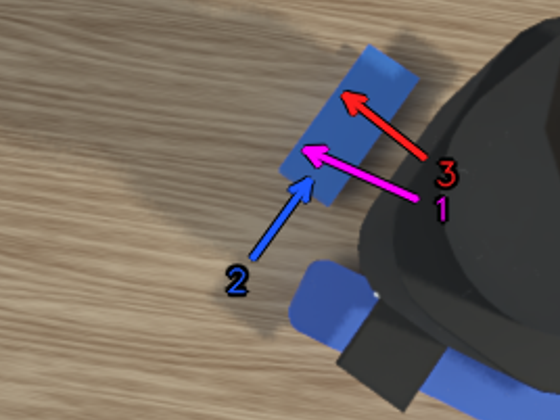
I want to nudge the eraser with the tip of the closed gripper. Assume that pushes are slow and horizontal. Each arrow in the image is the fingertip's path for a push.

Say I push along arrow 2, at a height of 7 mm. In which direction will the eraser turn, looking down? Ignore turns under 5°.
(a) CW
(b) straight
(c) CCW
b
